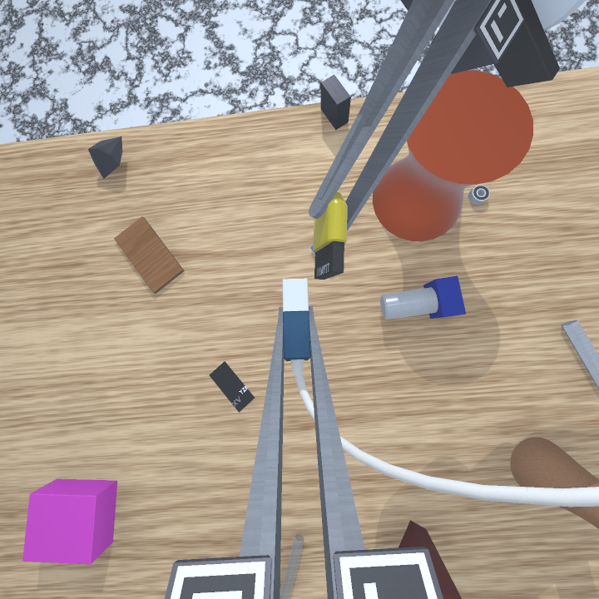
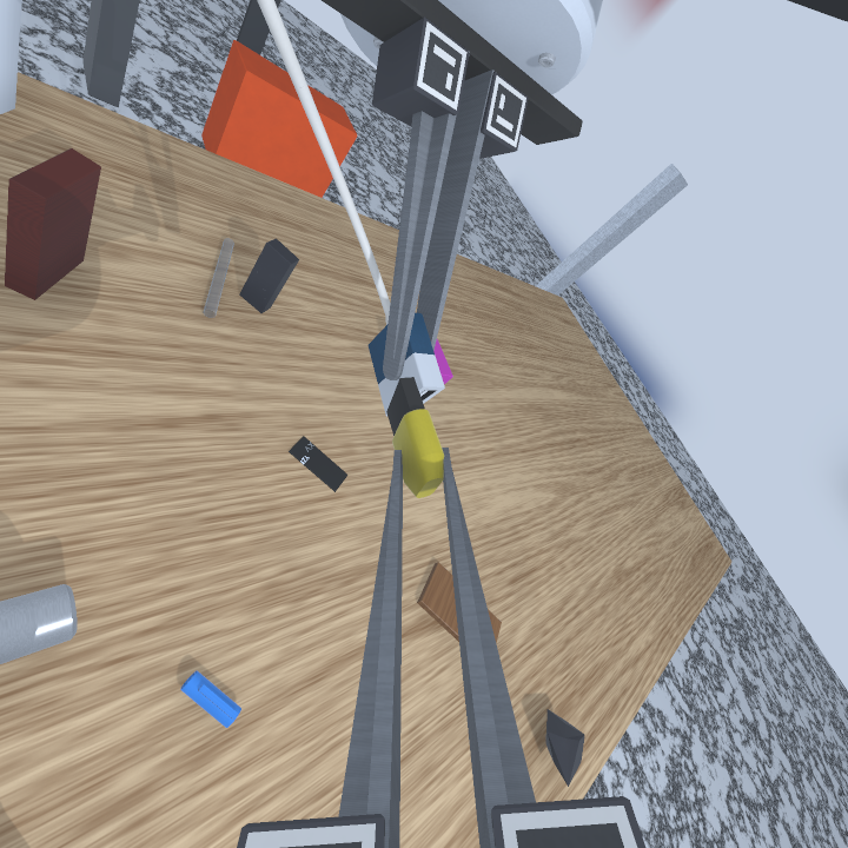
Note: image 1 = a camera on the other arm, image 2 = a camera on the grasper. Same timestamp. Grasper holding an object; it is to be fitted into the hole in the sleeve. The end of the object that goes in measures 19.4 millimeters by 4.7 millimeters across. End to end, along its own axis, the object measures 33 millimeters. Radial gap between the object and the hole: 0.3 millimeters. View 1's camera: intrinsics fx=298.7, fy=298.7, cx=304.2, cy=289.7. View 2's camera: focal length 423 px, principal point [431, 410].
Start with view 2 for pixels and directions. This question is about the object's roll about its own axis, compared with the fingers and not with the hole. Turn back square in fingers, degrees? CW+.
-18°
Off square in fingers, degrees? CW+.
+18°
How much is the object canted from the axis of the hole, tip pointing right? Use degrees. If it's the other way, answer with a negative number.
-2
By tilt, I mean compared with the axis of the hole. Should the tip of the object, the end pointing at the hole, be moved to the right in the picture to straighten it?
Yes
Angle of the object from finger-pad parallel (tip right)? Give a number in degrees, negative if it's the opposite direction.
-14
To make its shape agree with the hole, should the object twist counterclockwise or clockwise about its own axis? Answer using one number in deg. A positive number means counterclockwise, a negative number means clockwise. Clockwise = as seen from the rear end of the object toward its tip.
-17
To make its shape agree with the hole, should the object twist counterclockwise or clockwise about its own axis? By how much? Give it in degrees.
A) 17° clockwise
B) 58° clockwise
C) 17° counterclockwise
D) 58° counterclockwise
A
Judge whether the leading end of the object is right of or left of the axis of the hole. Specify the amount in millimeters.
left, 4.3 mm
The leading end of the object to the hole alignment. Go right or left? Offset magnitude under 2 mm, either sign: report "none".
right
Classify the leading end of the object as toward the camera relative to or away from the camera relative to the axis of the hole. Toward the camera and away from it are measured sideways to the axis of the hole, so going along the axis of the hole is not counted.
toward
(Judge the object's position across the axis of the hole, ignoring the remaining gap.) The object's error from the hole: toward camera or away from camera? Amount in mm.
Toward camera, 15.7 mm.
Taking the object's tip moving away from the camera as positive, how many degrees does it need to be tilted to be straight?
-9°
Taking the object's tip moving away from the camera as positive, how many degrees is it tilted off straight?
9°
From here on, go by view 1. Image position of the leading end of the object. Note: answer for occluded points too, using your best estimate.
[328, 276]
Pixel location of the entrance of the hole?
[295, 287]
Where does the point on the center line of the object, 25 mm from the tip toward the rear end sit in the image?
[329, 216]
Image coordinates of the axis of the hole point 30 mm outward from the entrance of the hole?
[293, 224]
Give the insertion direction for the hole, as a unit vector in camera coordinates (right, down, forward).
[0.04, 0.96, -0.26]
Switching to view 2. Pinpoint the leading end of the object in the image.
[399, 394]
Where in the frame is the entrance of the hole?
[414, 402]
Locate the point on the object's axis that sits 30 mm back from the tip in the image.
[426, 479]
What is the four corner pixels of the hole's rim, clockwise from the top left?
[393, 413], [425, 389], [436, 390], [405, 413]
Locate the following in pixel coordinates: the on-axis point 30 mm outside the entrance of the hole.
[437, 482]
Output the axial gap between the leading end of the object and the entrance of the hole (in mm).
1.7 mm
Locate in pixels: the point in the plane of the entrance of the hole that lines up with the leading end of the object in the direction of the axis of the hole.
[398, 390]
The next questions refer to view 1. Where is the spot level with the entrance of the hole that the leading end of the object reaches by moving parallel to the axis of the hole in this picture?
[328, 280]
